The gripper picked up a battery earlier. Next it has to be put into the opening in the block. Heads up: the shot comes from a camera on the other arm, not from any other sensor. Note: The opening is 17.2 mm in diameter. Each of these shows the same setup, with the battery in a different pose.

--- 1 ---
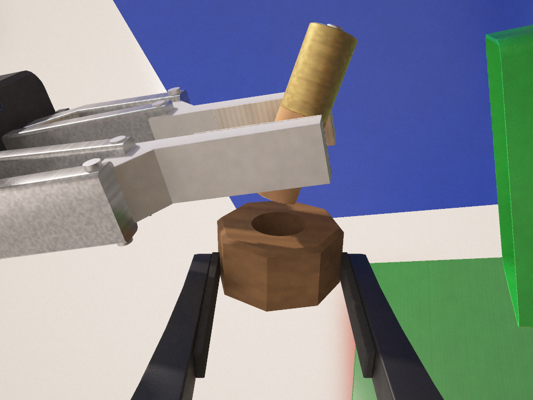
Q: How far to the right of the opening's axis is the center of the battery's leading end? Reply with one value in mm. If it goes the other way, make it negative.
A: -2.1

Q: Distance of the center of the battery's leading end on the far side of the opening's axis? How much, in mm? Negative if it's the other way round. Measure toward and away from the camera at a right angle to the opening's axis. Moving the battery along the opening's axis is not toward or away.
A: 0.0
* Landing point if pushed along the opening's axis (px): (272, 223)

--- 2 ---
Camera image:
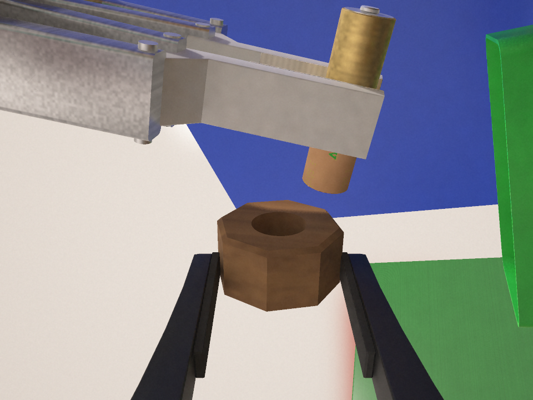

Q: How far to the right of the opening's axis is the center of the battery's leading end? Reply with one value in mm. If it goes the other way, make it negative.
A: 13.5

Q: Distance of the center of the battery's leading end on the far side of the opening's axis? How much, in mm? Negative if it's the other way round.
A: 5.1
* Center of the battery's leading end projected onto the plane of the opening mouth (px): (322, 218)
